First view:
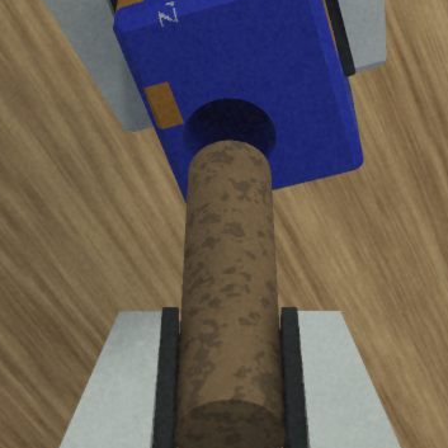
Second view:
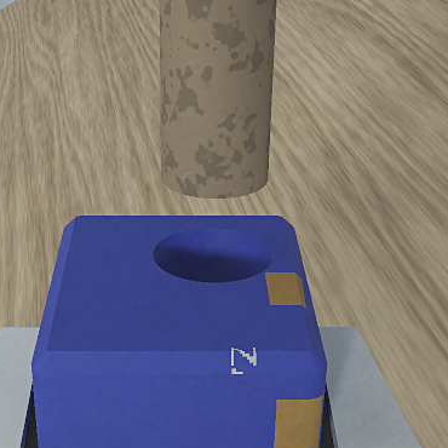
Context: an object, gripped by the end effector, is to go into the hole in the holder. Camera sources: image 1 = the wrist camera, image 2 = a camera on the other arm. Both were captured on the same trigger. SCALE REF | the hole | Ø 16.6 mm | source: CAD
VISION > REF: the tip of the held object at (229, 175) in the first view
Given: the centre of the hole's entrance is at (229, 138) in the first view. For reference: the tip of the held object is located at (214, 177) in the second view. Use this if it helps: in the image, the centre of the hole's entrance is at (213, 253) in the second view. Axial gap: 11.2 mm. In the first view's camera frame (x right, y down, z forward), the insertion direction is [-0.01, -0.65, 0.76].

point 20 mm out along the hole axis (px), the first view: (229, 206)
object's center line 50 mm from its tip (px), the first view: (230, 394)
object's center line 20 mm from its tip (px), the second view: (217, 23)
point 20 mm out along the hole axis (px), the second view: (215, 112)
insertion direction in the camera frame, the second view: [0.00, 0.87, 0.50]
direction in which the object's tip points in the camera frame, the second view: [0.00, 0.87, 0.50]
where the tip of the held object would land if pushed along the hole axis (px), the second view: (213, 253)
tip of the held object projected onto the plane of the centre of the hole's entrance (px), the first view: (229, 138)

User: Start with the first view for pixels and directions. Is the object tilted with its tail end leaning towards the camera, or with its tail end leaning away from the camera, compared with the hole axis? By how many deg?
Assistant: 0.0 degrees

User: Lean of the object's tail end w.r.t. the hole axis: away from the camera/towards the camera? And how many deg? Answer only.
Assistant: 0.0 degrees

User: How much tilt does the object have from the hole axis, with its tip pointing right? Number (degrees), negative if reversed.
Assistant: 0.0
